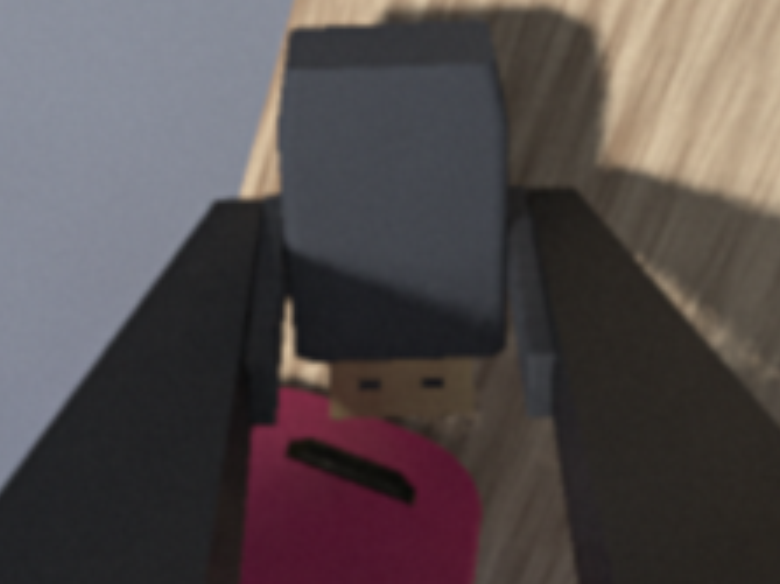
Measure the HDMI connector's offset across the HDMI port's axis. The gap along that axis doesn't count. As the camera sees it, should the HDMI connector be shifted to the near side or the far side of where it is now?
the far side

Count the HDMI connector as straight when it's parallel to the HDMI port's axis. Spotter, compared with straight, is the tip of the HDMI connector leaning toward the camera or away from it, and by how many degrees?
Away from the camera, 7°

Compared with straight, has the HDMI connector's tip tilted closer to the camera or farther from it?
Farther from the camera.

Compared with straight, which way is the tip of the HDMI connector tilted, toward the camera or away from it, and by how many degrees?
Away from the camera, 7°

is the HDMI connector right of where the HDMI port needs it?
yes

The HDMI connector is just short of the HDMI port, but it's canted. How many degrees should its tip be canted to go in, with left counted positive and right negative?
+21°

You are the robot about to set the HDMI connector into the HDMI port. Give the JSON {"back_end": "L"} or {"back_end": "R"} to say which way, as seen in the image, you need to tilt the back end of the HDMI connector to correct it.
{"back_end": "R"}

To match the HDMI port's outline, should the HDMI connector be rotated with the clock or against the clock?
with

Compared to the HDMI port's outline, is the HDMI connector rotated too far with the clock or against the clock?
against
